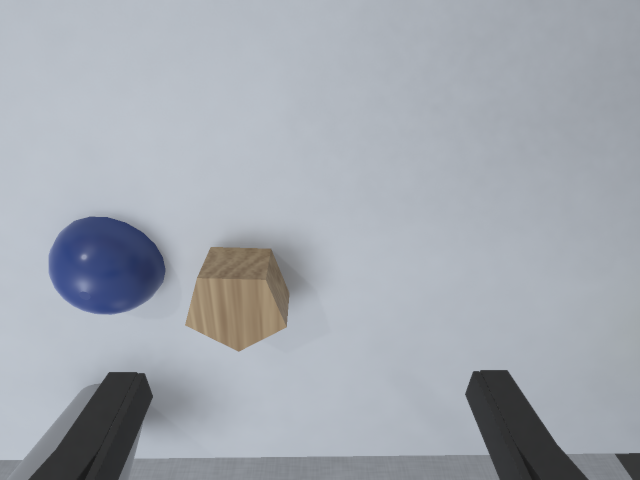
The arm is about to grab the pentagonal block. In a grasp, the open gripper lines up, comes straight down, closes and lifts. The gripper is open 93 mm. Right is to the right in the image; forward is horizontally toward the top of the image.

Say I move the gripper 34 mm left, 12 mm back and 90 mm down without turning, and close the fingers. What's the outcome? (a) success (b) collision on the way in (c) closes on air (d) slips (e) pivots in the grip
c

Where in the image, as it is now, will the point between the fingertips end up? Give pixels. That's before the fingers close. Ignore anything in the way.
(246, 251)

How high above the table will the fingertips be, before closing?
21 mm

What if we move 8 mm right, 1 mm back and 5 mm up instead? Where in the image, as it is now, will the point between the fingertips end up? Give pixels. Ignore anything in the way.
(340, 400)

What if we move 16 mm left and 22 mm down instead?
(263, 328)

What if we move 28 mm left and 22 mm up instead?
(193, 463)

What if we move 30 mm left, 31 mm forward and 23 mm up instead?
(151, 386)
